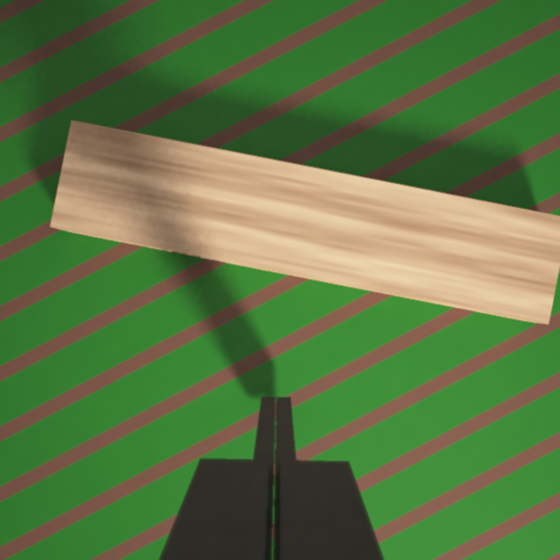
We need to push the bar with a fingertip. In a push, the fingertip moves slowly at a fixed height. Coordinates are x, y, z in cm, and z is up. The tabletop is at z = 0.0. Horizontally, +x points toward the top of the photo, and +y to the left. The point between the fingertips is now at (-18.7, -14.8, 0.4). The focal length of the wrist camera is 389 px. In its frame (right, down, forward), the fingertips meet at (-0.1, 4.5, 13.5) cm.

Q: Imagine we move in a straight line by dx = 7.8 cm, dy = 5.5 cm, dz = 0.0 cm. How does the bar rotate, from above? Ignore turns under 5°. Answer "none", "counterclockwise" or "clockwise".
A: clockwise
